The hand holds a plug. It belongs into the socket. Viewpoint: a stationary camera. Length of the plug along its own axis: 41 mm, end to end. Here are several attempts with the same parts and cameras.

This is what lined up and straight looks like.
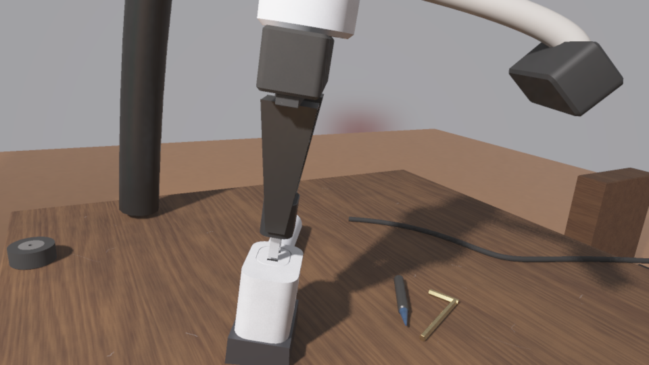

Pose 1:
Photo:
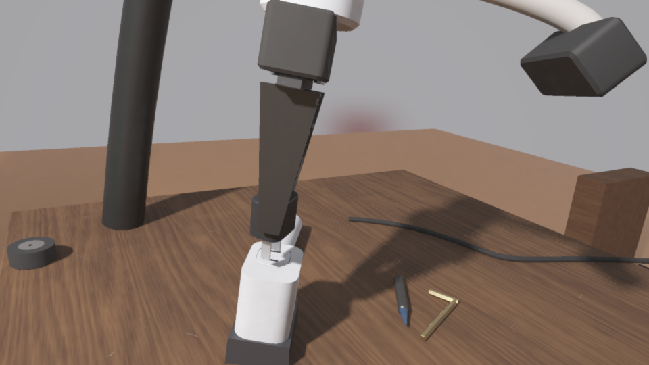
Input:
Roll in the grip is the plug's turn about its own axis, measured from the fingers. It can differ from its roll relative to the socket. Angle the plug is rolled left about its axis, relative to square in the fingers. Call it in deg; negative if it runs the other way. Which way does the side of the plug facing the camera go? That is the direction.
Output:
+21
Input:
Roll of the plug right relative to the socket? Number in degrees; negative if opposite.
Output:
-21
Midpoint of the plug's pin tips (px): [270, 254]
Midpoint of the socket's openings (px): [274, 255]
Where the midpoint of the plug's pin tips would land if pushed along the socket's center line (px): [268, 266]

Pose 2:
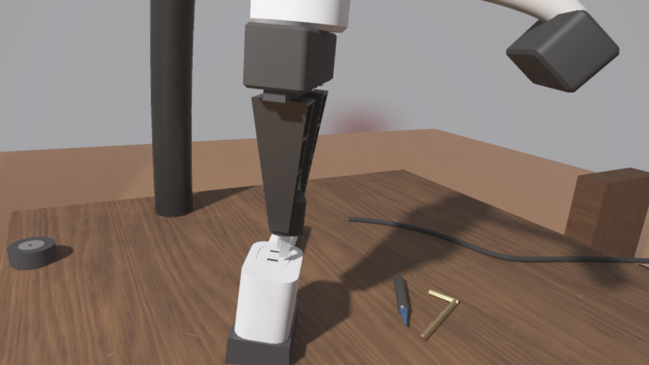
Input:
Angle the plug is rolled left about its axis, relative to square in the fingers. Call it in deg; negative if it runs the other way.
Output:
-21
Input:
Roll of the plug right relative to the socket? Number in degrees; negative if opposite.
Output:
+15
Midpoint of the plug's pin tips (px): [282, 252]
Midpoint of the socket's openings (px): [274, 255]
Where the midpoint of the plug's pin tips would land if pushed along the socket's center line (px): [281, 257]

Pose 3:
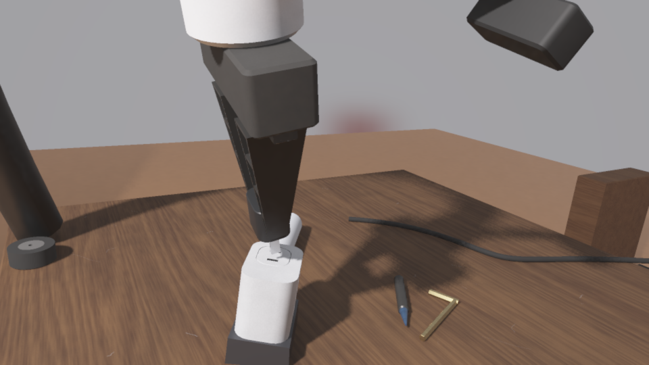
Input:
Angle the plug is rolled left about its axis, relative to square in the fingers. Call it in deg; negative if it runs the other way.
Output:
0
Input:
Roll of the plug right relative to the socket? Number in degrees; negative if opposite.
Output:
+28
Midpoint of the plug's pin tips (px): [272, 246]
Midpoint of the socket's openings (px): [274, 255]
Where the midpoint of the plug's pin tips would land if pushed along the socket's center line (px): [271, 255]

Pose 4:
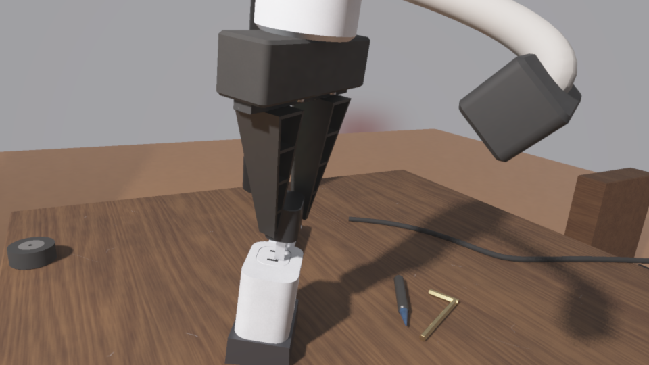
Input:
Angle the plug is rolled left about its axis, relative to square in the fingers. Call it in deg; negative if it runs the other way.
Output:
-27
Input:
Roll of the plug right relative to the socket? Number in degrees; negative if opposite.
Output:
-1
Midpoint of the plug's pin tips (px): [280, 254]
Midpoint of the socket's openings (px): [274, 255]
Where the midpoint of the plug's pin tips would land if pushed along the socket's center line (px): [280, 255]

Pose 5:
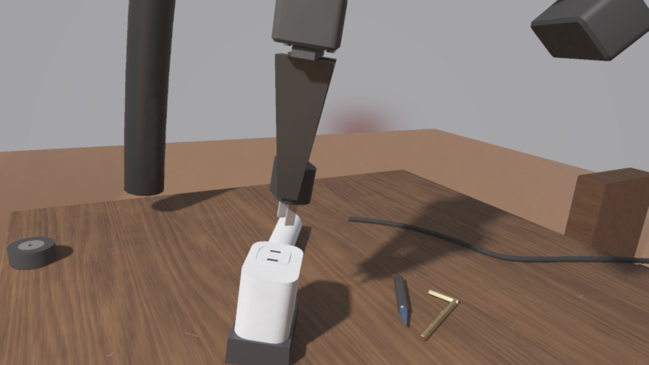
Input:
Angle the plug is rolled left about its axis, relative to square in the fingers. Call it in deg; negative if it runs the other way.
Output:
-30
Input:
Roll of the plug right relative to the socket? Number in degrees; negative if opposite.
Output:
+30
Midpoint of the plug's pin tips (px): [285, 221]
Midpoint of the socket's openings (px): [274, 255]
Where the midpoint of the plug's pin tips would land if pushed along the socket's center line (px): [280, 256]

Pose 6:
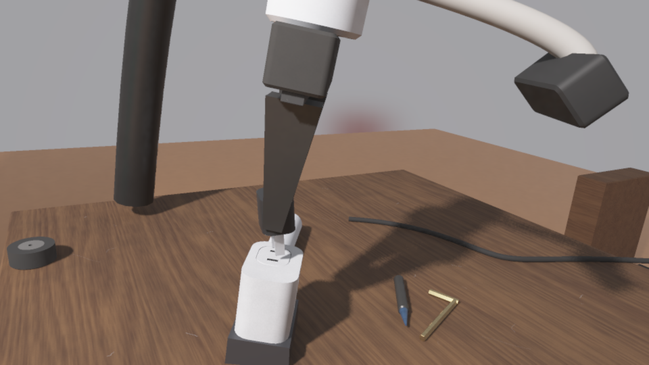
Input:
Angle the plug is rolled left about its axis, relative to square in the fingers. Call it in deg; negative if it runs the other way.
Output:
-19
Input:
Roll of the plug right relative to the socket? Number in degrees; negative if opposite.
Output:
+19
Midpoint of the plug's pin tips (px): [278, 251]
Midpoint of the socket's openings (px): [274, 255]
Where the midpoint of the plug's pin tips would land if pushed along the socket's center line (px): [277, 256]

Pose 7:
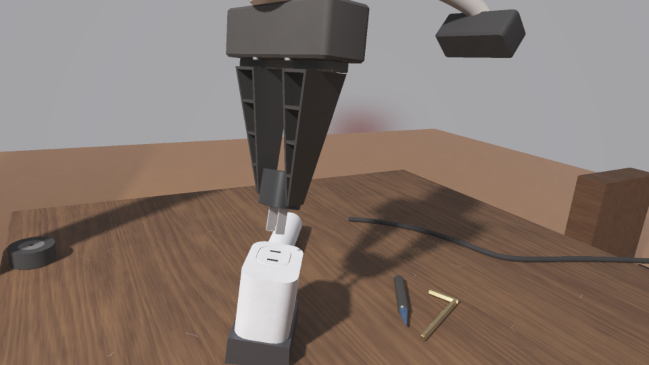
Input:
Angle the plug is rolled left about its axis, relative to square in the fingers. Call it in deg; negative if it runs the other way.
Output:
+7
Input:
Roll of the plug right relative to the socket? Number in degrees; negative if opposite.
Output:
+35
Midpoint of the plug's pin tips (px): [274, 232]
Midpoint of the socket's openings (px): [274, 255]
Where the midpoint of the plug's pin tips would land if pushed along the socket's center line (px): [271, 255]
